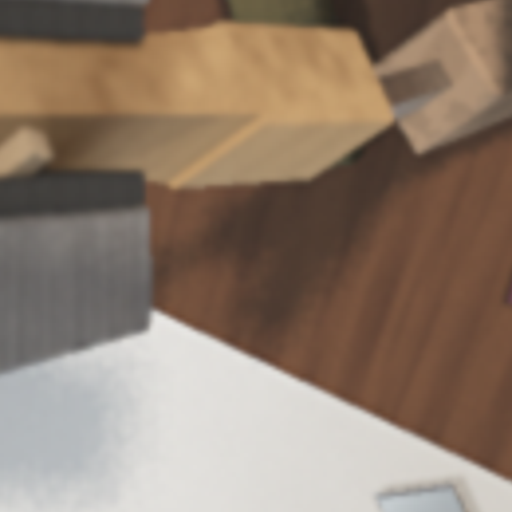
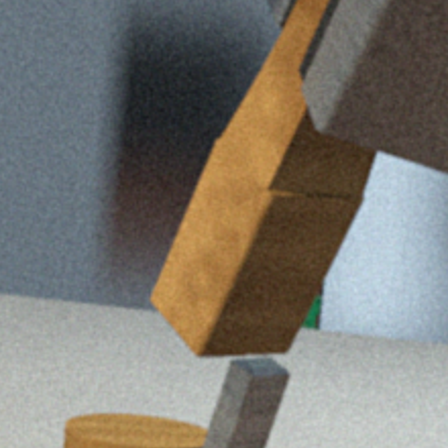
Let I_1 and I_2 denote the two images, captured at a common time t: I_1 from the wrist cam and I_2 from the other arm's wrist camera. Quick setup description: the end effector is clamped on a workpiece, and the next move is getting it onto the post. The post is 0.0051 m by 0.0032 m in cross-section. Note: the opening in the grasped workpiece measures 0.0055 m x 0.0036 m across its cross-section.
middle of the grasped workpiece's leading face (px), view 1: (331, 105)
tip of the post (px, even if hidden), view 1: (302, 126)
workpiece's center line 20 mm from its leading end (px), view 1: (166, 105)
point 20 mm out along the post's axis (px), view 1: (156, 175)
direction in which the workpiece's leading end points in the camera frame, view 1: [0.55, -0.01, 0.83]
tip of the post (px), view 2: (262, 363)
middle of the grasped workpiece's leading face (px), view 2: (218, 327)
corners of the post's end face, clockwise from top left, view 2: (237, 358), (270, 357), (286, 368), (253, 370)
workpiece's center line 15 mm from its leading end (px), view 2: (282, 187)
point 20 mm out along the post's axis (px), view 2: (328, 165)
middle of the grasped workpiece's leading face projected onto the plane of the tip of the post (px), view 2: (207, 361)
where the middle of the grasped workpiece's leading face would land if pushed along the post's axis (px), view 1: (353, 98)

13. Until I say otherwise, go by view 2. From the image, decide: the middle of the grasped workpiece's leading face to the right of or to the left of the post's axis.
left

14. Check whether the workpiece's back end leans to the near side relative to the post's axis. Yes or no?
yes

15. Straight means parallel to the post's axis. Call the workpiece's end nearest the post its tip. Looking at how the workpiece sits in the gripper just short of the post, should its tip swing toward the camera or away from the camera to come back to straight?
Its tip should swing 9° toward the camera.

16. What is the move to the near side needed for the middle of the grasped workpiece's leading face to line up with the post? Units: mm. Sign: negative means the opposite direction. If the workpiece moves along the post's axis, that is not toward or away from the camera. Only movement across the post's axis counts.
-4.0

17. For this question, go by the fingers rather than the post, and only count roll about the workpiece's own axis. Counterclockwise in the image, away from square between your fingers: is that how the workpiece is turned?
Yes

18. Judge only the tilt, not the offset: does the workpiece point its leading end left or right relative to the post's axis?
left

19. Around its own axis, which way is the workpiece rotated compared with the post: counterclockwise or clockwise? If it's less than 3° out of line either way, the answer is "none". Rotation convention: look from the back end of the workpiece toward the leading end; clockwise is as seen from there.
none
